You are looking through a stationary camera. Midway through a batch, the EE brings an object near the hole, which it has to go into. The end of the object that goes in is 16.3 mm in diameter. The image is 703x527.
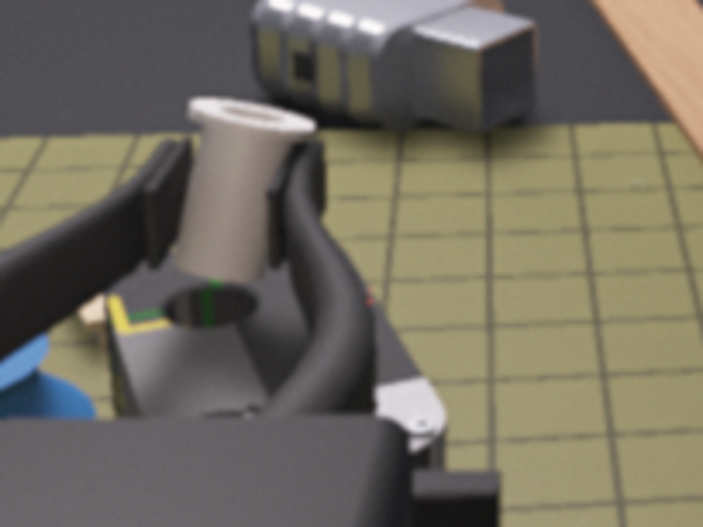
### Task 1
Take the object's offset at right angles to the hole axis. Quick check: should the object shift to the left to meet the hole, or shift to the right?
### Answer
It should shift to the left.

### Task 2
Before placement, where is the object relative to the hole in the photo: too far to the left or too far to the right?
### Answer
It's too far to the right.

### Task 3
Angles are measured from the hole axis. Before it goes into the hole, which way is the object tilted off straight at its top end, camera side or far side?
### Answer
Far side

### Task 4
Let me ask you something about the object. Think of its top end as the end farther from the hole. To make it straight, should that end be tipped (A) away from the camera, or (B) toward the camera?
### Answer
B

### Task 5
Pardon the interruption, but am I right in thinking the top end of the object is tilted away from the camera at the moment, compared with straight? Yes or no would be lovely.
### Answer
Yes

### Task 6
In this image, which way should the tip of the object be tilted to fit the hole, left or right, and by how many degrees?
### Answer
Right, 16 degrees

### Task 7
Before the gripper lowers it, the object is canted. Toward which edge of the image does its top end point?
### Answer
Right

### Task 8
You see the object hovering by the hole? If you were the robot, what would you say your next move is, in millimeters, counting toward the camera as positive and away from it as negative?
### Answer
-7 mm

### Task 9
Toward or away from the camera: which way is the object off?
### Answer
Toward the camera
